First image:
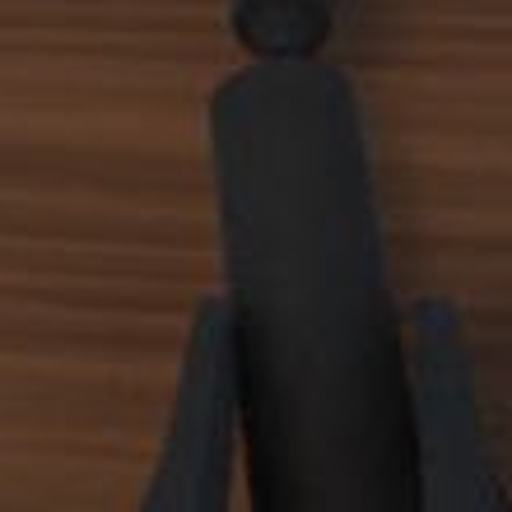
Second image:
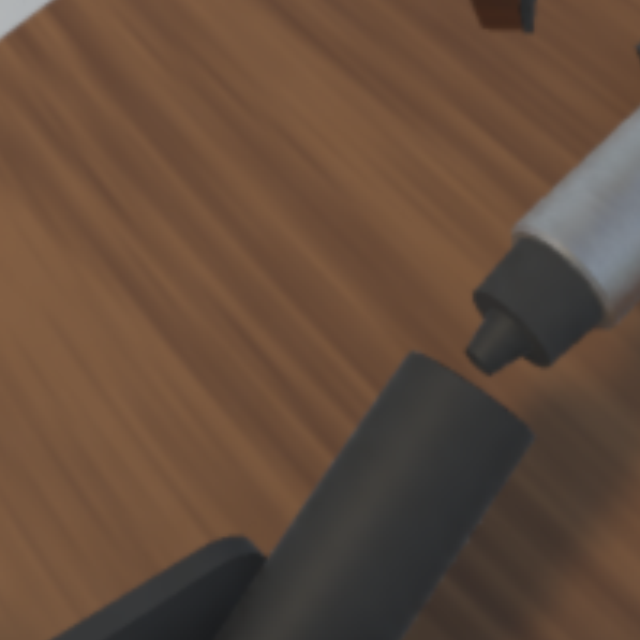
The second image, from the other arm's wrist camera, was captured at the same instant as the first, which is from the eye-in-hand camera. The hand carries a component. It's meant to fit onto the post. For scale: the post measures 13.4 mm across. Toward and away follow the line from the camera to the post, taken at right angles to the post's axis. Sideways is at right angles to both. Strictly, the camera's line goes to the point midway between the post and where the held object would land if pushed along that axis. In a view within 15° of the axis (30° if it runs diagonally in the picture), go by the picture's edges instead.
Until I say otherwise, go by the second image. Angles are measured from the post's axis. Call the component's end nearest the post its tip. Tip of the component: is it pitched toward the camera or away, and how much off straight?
Toward, 4°

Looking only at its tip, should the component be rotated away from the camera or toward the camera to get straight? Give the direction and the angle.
Away from the camera, 4°

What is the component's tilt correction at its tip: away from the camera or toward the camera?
The tip needs 4° away from the camera.

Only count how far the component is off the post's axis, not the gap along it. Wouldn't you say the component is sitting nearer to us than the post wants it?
No

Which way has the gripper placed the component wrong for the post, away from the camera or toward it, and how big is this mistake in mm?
Away from the camera, 5.0 mm.

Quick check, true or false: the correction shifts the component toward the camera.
True

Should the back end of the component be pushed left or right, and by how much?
Left, 10°

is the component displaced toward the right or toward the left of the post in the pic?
toward the right

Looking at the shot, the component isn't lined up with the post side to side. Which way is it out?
Right
